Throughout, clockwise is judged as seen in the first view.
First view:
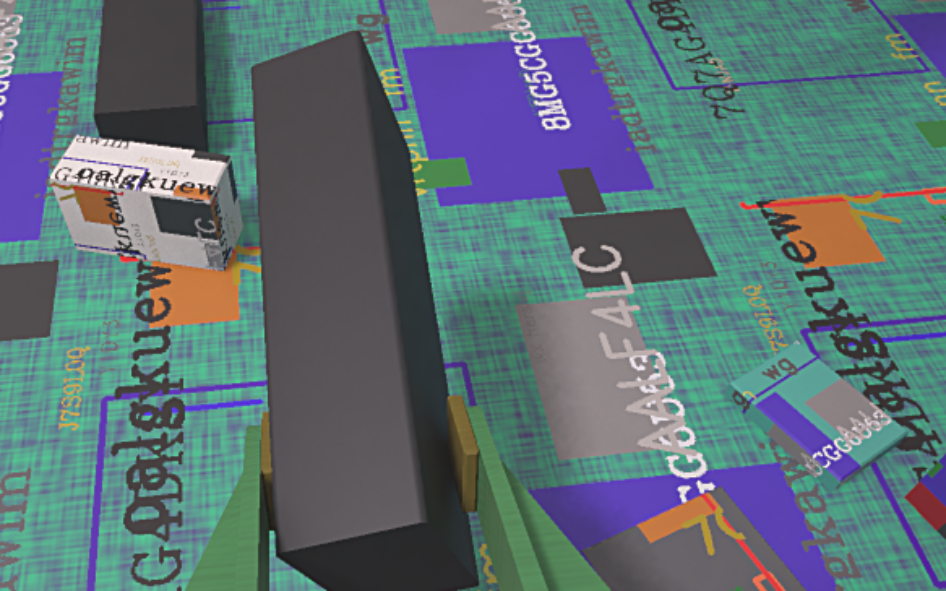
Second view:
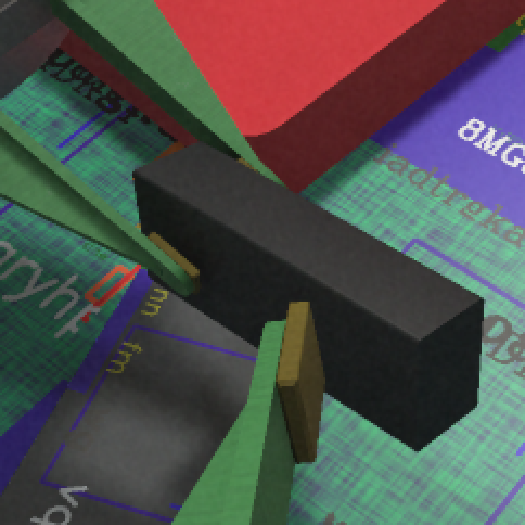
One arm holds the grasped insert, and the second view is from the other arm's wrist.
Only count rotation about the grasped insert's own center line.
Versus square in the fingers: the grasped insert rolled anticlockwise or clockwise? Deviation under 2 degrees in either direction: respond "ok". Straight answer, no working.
Anticlockwise
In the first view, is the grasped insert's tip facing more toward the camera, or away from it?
Away
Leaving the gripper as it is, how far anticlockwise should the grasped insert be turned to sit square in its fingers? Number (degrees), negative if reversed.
-19
